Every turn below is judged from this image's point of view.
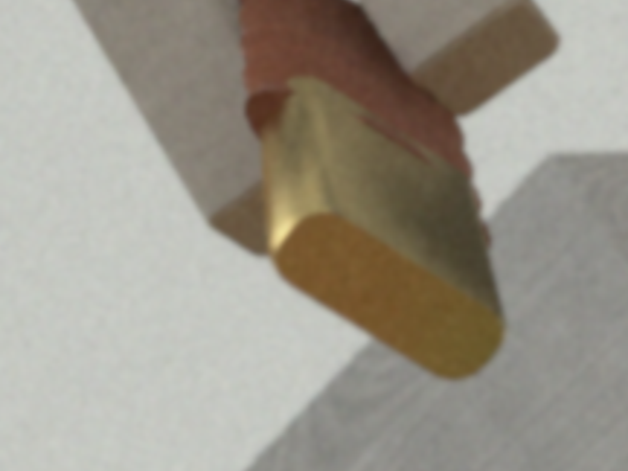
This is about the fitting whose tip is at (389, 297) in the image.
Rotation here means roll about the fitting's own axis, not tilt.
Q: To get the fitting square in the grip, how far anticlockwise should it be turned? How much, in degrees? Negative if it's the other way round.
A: -18
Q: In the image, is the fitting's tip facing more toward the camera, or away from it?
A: Toward
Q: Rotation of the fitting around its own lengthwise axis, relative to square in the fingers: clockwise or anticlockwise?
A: Anticlockwise
